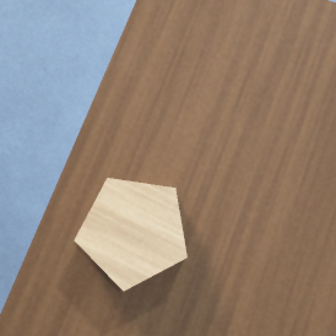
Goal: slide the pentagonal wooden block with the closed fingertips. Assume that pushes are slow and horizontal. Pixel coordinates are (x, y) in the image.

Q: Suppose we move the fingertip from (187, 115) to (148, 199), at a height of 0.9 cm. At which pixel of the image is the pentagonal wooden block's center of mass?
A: (135, 230)

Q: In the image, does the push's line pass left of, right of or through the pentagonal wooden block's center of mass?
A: Through it

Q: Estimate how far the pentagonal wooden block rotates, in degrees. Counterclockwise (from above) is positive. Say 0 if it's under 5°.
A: 0
